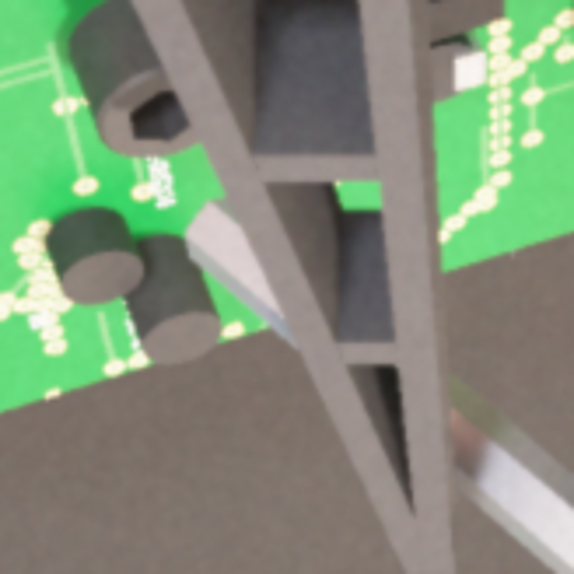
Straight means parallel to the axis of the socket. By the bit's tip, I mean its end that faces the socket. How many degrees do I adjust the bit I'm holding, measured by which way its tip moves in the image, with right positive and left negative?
24.6°

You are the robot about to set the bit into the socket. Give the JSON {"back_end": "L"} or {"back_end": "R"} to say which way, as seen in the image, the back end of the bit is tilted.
{"back_end": "R"}

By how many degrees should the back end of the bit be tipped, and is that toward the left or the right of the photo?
24.6°, toward the left.

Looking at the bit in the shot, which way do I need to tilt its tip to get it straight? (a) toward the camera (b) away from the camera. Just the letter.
b

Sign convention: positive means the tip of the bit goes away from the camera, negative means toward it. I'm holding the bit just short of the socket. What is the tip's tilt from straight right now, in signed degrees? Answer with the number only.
-3.4

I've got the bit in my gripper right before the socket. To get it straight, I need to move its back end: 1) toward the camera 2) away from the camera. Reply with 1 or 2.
1

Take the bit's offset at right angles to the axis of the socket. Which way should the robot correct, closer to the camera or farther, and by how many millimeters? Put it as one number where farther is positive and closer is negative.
+2.2 mm
